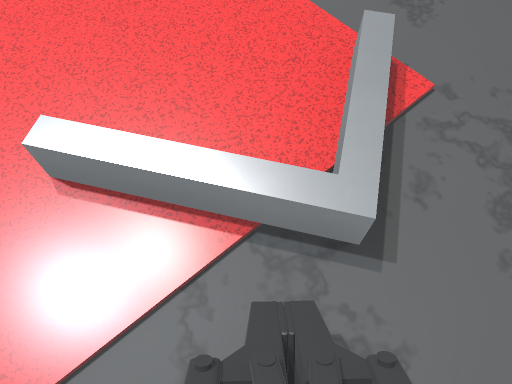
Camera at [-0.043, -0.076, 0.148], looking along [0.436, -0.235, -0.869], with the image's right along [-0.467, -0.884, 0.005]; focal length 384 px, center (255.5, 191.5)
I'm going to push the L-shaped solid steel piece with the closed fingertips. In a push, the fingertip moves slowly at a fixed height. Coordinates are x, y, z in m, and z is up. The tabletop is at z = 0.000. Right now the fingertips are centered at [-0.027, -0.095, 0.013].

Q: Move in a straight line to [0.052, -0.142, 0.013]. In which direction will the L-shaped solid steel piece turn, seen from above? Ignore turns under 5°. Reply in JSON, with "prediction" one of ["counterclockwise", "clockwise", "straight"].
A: {"prediction": "counterclockwise"}

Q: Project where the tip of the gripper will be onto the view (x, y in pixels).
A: [287, 119]

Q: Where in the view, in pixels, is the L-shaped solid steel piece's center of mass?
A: [273, 144]
